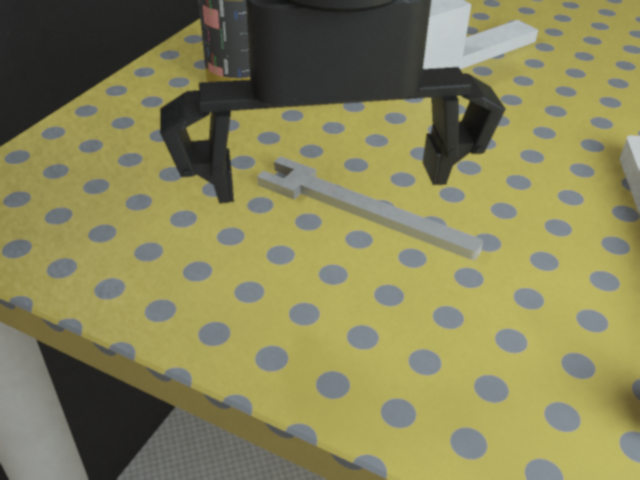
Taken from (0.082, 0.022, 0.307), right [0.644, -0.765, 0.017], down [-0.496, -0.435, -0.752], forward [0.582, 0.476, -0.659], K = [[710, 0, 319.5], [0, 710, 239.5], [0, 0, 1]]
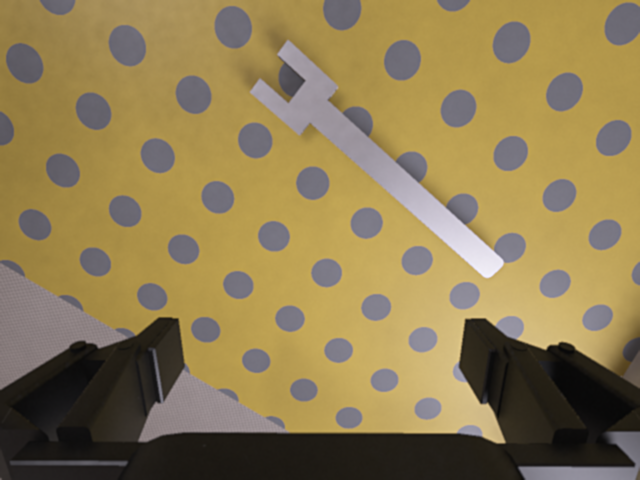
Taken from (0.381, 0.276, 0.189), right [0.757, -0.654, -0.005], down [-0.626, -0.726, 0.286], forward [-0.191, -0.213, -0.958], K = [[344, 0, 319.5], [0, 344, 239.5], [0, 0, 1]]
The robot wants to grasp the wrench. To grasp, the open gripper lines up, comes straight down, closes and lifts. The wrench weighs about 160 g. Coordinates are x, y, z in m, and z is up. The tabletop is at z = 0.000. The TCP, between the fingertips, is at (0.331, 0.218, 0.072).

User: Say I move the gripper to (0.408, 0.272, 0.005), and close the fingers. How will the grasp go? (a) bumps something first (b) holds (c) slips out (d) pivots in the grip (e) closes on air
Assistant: a
